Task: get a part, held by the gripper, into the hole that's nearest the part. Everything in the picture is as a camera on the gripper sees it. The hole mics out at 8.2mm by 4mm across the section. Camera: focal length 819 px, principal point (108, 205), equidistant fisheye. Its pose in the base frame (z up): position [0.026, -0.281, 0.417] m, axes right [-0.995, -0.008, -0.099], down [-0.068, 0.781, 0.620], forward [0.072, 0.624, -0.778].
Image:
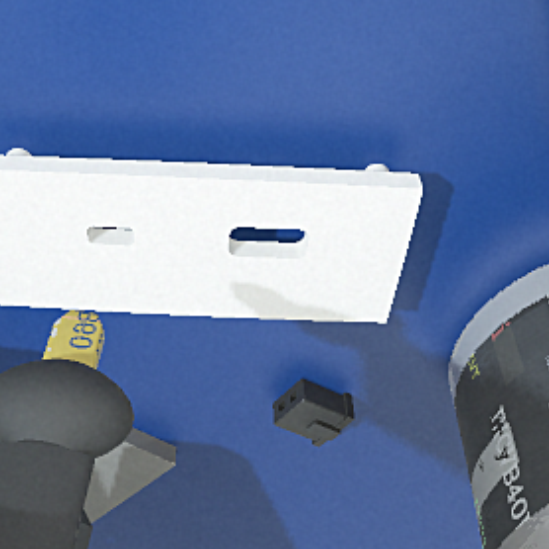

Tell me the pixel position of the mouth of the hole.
(110, 236)
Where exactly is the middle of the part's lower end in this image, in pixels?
(83, 315)
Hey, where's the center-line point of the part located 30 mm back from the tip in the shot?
(32, 492)
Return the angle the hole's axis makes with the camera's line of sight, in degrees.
41.0°
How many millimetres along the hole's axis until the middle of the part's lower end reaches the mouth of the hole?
27.2 mm
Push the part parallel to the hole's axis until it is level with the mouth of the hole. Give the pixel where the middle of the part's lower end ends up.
(103, 198)
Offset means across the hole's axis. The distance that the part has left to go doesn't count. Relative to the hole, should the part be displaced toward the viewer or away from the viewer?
Away from the viewer
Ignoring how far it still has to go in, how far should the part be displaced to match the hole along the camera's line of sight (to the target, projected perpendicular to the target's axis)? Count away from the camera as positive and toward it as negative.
+8.0 mm
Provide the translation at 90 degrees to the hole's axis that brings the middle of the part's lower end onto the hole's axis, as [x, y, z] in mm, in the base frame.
[-1.3, 8.2, 0.0]
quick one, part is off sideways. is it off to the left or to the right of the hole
to the left
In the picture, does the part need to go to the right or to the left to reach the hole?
It needs to go to the right.
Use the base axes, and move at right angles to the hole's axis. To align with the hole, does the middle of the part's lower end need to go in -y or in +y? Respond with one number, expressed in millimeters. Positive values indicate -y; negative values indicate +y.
-8.2
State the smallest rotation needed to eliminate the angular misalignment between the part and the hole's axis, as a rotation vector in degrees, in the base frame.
[0, -5, 0]
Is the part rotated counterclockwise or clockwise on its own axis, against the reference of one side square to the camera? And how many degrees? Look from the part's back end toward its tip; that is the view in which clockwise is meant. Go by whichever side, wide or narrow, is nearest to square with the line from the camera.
Counterclockwise, 14.8°
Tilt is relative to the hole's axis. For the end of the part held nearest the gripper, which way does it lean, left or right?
left
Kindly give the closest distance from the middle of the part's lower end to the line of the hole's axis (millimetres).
8.3 mm
